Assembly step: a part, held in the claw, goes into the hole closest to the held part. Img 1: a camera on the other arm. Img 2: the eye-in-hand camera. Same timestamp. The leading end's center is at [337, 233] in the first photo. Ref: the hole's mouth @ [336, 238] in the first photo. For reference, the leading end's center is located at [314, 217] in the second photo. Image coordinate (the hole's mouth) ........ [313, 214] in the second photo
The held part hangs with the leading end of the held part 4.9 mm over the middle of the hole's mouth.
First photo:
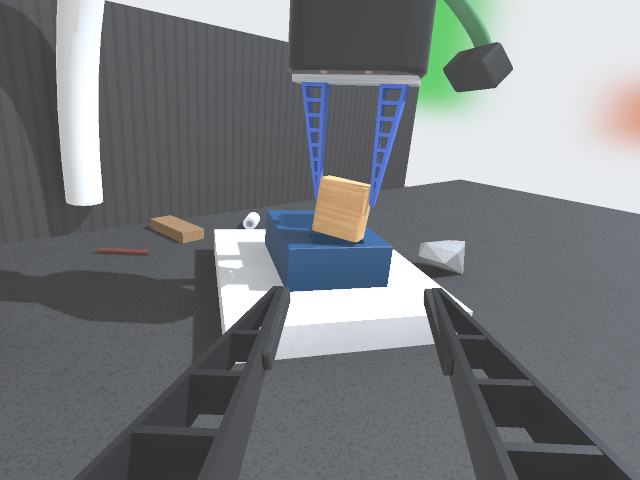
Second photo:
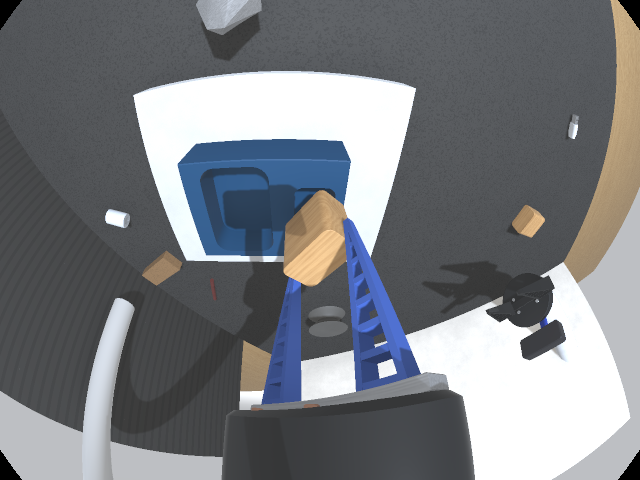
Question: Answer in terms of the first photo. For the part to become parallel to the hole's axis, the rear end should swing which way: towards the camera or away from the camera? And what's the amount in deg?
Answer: 2° towards

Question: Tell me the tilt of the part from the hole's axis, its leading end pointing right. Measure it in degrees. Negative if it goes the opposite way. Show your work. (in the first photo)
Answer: Leading end at [337, 233]
30 mm back along its center line: [344, 199]
If it were straight, that would be at [341, 199]
The difference has a component of 3.2 px right
At about 1.2 px/mm, that's 3.2 / 1.2 = 2.7 mm
Its rear end leans asin(2.7 / 30) = 5° that way, so its leading end points left
Answer: -5

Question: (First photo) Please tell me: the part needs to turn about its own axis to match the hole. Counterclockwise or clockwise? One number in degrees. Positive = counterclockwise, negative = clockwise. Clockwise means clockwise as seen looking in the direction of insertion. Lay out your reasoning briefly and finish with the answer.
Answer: Across its leading end, its midline runs from [315, 227] to [360, 239]
Matched to the hole, that would run from [314, 231] to [360, 235]
So it's rolled about 38° clockwise
Answer: 38
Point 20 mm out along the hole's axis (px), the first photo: [338, 216]
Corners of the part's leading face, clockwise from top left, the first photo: [310, 230], [320, 224], [364, 236], [356, 243]
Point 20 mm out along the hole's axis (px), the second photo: [315, 232]
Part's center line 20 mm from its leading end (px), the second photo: [316, 234]
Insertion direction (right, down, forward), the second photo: [-0.07, -0.70, 0.71]
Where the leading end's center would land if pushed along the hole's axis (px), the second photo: [313, 213]
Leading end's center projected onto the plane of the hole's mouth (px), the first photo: [337, 238]
